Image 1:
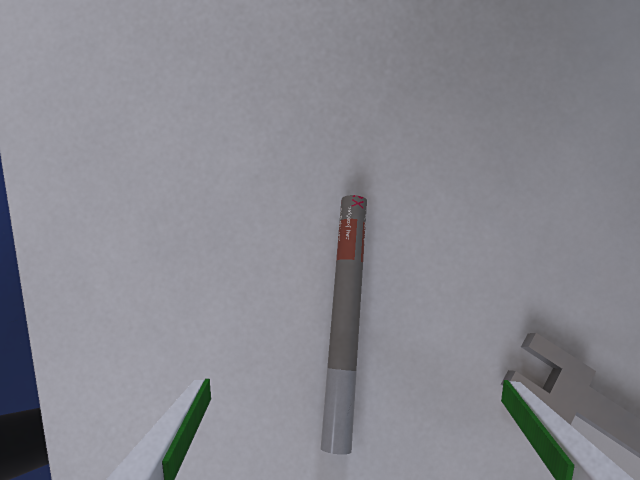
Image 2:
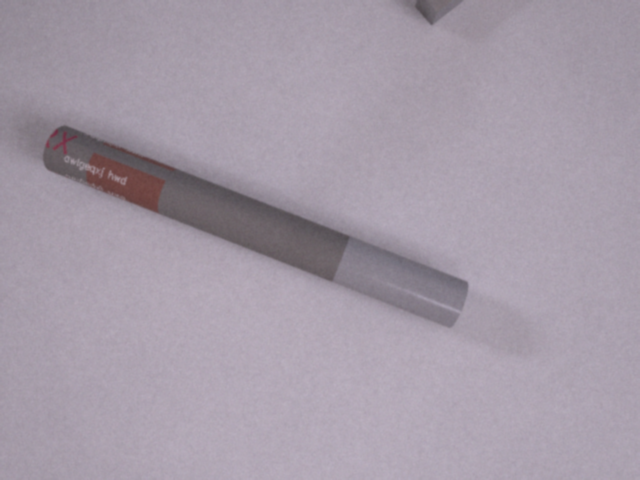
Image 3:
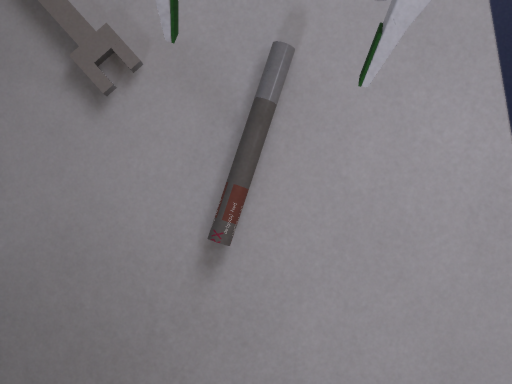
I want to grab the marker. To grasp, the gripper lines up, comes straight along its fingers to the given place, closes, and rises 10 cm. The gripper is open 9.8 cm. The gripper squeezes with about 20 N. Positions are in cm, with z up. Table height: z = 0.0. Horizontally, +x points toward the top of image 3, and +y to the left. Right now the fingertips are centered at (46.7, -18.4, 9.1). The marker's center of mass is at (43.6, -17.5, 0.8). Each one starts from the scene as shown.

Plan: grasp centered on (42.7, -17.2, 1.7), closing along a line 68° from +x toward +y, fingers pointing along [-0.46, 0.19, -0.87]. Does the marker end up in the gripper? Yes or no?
No

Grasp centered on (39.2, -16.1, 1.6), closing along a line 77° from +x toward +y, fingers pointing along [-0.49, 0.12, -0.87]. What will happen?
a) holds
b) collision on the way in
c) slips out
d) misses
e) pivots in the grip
c

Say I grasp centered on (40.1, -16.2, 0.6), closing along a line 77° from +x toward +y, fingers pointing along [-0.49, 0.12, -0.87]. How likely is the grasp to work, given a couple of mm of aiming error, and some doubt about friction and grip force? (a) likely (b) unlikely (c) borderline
a

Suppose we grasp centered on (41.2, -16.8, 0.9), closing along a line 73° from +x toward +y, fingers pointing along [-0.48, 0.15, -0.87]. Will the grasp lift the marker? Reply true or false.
true

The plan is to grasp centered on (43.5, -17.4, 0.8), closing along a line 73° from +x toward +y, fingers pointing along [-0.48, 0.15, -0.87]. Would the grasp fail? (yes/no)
no
